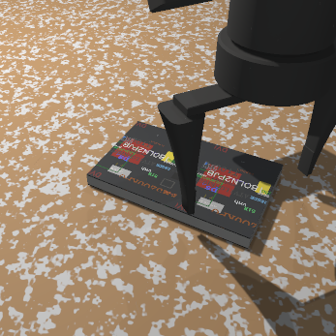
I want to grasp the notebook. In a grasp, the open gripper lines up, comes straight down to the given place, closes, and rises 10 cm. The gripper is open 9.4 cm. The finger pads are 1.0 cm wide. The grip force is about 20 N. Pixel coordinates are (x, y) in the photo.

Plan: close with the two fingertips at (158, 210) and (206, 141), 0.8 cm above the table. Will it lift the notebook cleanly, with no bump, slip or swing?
Yes
